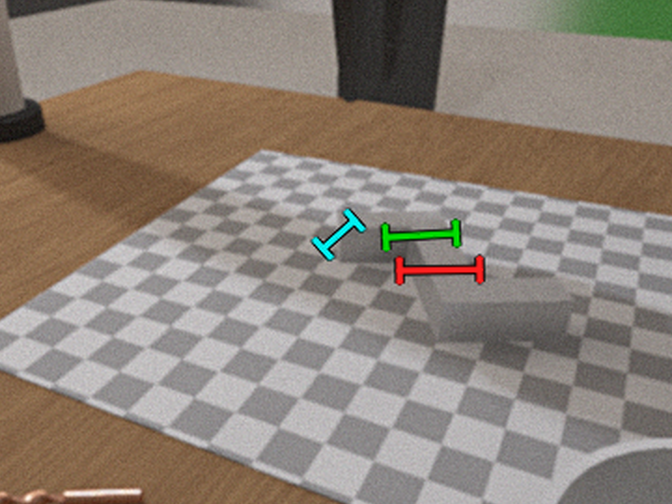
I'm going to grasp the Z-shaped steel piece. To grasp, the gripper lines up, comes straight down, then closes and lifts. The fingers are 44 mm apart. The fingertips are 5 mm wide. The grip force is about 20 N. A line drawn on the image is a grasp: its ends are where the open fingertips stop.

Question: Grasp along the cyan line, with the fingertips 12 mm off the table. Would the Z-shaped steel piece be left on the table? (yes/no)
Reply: yes
